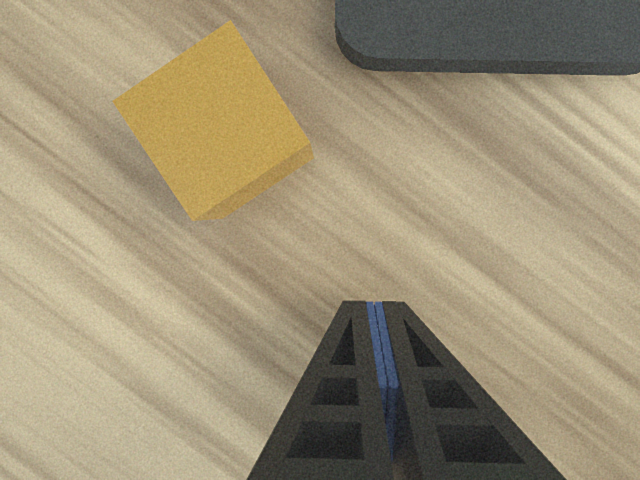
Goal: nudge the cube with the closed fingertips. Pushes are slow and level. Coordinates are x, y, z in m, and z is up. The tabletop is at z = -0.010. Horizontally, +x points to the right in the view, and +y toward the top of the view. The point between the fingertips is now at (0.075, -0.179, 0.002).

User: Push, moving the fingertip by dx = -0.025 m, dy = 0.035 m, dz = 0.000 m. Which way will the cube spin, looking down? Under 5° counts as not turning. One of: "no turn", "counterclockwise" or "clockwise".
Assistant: no turn

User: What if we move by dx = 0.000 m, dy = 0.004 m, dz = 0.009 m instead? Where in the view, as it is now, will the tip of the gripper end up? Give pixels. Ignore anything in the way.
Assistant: (375, 325)

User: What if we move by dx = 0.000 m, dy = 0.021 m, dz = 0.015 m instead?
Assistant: (379, 240)

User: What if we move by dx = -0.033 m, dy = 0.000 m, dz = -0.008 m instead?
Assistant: (223, 326)

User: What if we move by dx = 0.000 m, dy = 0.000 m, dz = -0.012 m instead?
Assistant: (367, 322)
